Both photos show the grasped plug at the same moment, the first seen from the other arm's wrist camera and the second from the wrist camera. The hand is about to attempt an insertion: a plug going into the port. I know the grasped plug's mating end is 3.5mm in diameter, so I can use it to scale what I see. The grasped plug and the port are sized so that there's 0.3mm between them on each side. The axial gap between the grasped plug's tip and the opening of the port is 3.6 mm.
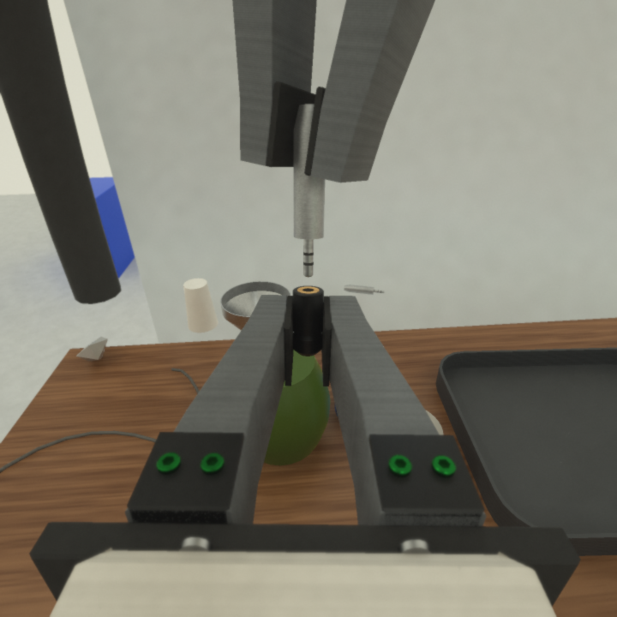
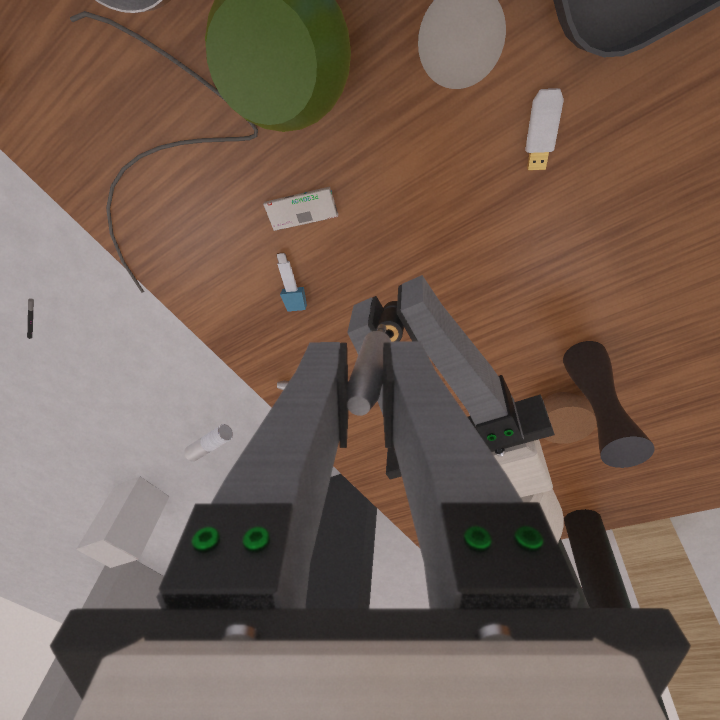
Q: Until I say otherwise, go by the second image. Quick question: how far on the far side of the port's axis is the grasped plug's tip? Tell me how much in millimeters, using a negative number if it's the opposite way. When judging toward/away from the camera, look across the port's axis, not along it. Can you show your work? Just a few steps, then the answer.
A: The second image: tip at (382, 327), port at (388, 333)
The first image: tip at (308, 276), port at (308, 290)
Let g be the gap along the axis, d the offset away from the second image's camera, and s the offset to the right in the second image
s ≈ -3.2 mm
In the second image it looks -1.7 mm out along the axis: 0.44 g + 0.9 d + 0.02 s = -1.7
In the first image it looks 5.0 mm out along the axis: 0.95 g - 0.23 d - 0.2 s = 5.0
Solving: g = 3.7 mm, d = -3.6 mm
Answer: -3.6

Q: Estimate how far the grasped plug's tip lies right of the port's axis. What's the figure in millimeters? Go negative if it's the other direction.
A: -3.2
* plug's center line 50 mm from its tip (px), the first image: (310, 120)
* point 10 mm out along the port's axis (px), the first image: (308, 261)
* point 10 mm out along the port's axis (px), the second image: (386, 345)
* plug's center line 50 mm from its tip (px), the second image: (360, 398)
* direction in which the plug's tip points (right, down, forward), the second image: [0.17, -0.48, 0.86]
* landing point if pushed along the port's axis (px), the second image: (383, 323)
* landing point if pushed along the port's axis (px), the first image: (308, 285)
